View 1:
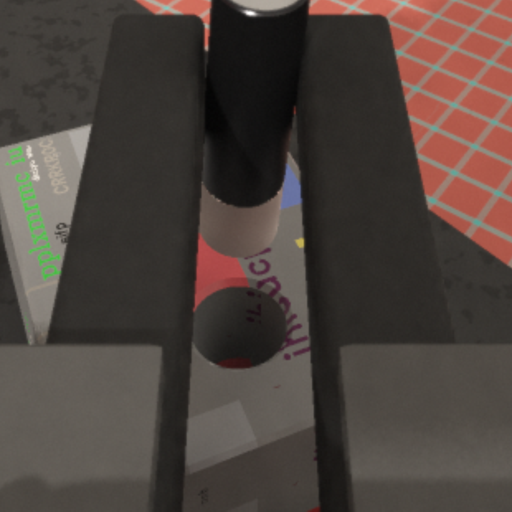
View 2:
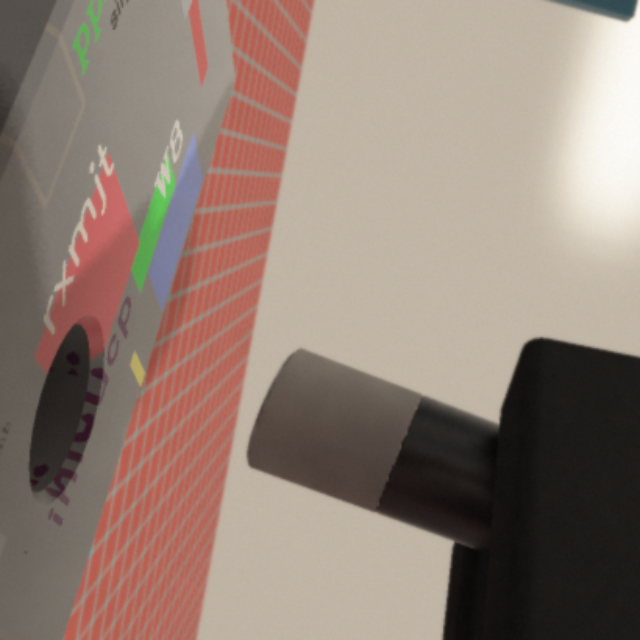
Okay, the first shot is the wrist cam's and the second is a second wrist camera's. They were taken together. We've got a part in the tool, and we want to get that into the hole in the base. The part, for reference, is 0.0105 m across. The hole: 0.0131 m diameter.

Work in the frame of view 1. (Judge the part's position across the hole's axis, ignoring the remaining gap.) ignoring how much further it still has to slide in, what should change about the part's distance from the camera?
make it closer
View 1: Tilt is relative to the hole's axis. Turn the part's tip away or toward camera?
toward
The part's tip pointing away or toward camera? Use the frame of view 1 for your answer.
away
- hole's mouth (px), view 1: (238, 321)
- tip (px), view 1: (237, 222)
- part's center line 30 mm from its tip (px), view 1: (253, 68)
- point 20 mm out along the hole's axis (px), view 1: (237, 211)
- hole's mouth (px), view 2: (69, 409)
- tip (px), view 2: (272, 405)
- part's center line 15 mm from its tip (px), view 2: (443, 469)
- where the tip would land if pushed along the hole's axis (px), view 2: (87, 373)
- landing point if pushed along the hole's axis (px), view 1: (238, 298)
